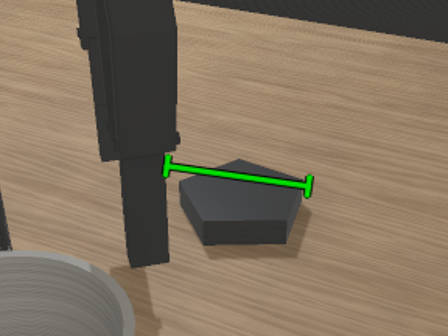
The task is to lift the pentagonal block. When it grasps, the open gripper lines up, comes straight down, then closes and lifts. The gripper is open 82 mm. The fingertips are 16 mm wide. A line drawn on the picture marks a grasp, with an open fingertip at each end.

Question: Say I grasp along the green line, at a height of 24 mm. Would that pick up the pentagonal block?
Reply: No.
